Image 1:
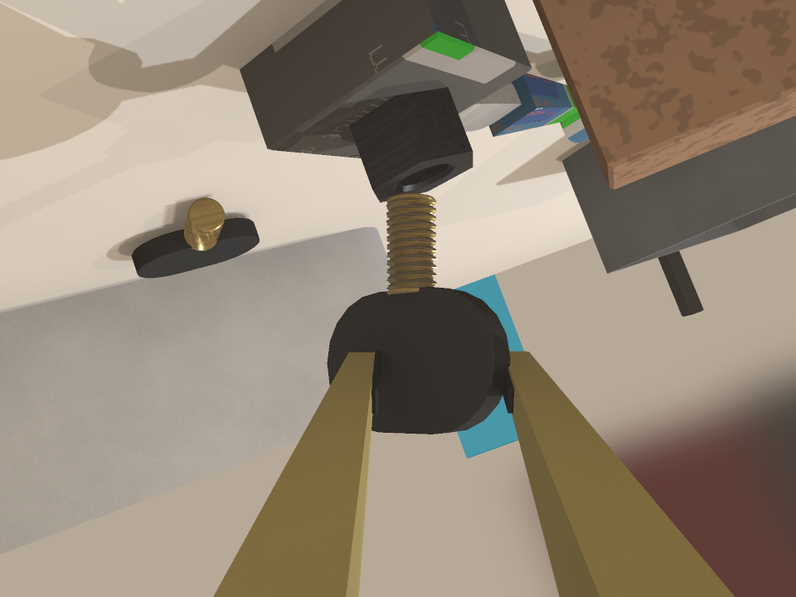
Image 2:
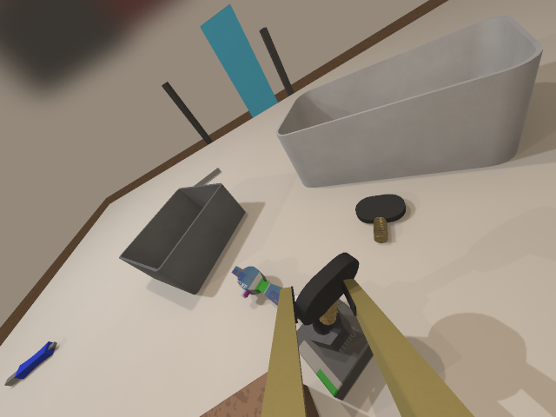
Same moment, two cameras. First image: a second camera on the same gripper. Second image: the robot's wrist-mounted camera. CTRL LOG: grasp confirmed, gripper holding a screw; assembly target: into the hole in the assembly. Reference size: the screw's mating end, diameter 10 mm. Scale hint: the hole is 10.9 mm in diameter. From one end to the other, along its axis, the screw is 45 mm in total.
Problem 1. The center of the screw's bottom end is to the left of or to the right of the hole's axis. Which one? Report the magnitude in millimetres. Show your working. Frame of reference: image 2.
Leading end at (327, 316), hole at (323, 322)
Gap along the axis ≈ 2.7 mm
Pushed straight in, it lands at (328, 317)
Its miss has a component of 6.2 px right
Scale that way ≈ 1.73 px/mm
Offset = 6.2 / 1.73 = 3.6 mm
Answer: right, 3.6 mm
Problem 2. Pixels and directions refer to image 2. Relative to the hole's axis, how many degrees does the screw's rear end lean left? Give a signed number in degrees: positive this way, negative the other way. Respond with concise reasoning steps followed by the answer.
Leading end at (327, 316)
30 mm back along its center line: (328, 289)
If it were straight, that would be at (306, 293)
The difference has a component of 20.7 px right
At about 2.07 px/mm, that's 20.7 / 2.07 = 10.0 mm
Its rear end leans asin(10.0 / 30) = 19° that way, so its leading end points left
Answer: -19
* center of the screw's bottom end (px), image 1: (411, 199)
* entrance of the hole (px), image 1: (424, 178)
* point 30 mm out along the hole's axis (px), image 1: (479, 322)
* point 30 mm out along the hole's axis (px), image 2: (302, 301)
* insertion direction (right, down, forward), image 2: [0.47, 0.66, 0.59]
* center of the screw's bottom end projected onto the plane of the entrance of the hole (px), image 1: (406, 186)
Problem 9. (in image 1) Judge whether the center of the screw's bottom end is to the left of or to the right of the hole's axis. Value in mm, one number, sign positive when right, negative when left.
-3.9
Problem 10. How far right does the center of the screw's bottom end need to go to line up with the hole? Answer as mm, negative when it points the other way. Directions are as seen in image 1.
3.9
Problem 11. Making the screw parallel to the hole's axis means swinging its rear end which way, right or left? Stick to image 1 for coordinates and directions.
right
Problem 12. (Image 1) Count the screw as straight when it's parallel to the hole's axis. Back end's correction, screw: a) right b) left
a
